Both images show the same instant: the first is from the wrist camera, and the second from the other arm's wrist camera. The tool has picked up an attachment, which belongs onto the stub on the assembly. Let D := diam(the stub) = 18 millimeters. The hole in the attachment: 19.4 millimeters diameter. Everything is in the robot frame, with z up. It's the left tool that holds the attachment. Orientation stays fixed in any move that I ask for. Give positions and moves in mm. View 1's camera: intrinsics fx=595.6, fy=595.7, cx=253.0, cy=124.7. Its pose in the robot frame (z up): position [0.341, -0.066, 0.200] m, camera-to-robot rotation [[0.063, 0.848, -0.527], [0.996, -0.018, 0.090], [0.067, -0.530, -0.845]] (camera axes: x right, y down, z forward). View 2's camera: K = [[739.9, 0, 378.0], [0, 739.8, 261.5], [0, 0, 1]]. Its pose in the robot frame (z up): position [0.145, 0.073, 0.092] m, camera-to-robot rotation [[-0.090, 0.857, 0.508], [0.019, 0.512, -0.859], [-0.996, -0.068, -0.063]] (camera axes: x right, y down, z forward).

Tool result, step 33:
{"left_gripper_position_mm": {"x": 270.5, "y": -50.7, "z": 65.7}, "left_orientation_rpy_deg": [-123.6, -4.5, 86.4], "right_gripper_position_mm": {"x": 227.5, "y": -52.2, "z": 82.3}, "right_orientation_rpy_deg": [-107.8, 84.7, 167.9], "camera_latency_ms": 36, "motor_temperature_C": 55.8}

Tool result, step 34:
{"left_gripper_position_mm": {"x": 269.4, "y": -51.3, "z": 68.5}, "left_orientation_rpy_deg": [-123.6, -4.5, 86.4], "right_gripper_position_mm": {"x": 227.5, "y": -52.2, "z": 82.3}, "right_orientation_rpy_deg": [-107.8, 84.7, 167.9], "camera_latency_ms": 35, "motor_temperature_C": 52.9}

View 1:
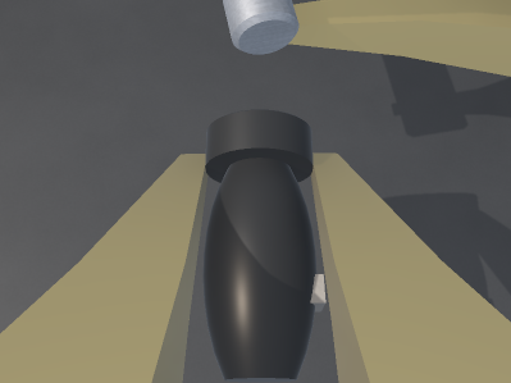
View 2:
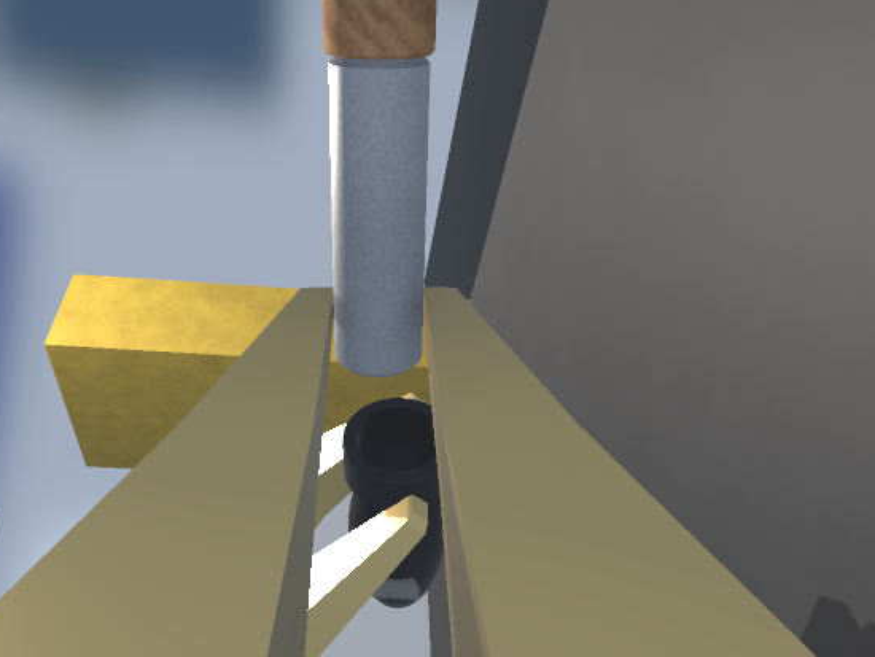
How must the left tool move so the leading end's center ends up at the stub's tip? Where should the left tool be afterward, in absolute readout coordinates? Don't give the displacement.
{"x": 244.8, "y": -48.1, "z": 75.5}
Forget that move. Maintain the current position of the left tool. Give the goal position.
{"x": 269.4, "y": -51.3, "z": 68.5}
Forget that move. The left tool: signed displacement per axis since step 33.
{"x": -1.1, "y": -0.6, "z": 2.8}
